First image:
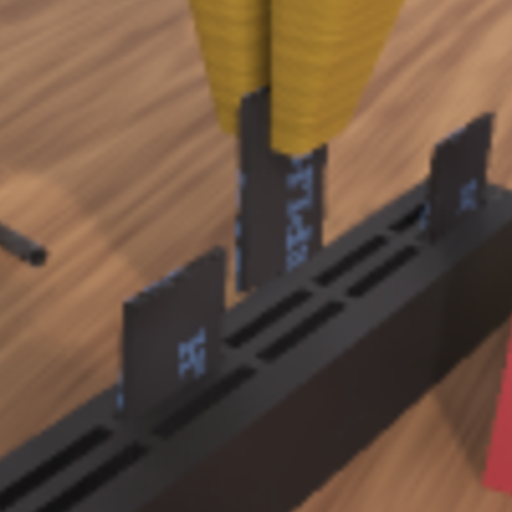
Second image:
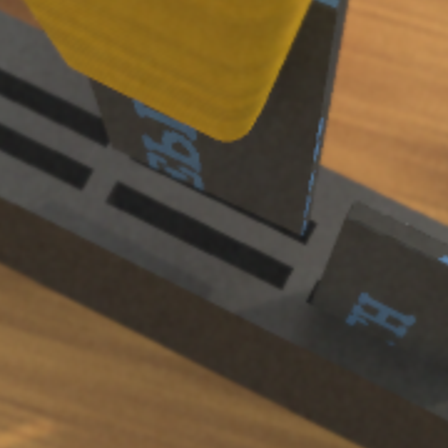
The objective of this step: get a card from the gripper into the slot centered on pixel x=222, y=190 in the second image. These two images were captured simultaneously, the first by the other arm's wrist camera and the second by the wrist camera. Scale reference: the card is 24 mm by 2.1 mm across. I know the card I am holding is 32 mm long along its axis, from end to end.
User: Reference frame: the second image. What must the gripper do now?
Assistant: Swing the card's upper end 4° right and 3° farther from the camera, pivoting on its bottom. Shift the card 1.6 mm right and 4.9 mm farther from the camera. Then push it straight in.
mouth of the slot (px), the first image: [302, 330]
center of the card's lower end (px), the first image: [280, 271]
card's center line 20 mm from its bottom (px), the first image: [284, 154]
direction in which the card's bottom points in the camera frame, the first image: [0.02, 0.90, 0.43]
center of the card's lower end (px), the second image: [209, 183]
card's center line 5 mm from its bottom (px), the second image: [206, 158]
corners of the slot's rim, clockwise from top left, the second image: [140, 136], [317, 223], [306, 245], [128, 158]
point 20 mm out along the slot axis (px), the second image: [231, 72]
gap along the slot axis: 9.3 mm
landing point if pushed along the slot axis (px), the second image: [208, 227]
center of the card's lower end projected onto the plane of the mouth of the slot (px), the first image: [275, 321]

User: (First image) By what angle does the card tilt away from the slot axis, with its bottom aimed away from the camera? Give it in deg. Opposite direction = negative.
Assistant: -5

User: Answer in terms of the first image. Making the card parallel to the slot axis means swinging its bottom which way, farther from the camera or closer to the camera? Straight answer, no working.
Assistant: farther
